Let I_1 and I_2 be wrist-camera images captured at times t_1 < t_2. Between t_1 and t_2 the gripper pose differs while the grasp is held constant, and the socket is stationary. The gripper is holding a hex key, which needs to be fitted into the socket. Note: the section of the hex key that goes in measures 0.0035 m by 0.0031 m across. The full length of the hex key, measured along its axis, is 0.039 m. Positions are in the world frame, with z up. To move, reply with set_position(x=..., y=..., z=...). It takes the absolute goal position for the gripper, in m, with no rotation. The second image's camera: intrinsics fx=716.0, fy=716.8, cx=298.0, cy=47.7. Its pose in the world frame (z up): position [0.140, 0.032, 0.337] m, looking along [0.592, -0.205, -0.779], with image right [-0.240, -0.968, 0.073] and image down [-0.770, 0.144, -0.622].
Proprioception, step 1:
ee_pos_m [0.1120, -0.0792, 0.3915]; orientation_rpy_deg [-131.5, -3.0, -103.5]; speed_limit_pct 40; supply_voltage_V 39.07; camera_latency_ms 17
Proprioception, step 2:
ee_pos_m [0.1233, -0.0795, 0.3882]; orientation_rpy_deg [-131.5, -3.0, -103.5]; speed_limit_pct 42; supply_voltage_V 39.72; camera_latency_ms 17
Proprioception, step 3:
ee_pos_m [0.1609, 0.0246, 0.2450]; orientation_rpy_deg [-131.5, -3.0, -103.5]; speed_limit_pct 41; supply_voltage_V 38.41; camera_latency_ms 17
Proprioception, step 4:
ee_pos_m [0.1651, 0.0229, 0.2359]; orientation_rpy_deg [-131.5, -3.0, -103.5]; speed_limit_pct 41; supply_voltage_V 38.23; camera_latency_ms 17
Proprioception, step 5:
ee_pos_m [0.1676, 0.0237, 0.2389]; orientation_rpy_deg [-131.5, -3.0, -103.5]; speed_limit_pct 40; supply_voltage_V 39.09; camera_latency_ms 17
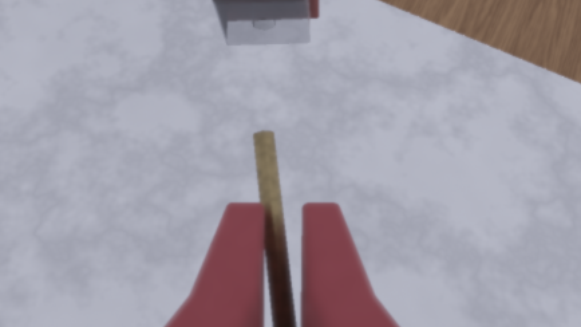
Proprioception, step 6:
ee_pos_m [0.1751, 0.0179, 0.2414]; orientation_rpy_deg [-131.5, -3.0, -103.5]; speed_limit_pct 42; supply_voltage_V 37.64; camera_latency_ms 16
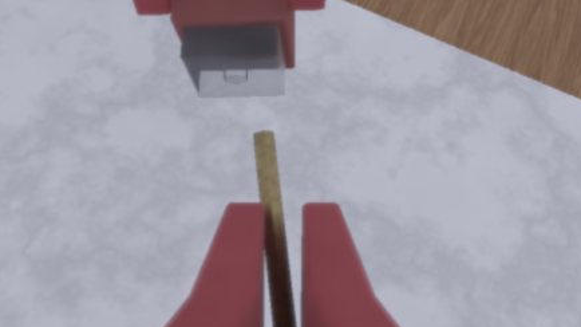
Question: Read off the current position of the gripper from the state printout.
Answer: [0.1751, 0.0179, 0.2414]

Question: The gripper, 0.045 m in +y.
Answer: set_position(x=0.1751, y=0.0629, z=0.2414)

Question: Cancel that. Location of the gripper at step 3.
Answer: [0.1609, 0.0246, 0.2450]
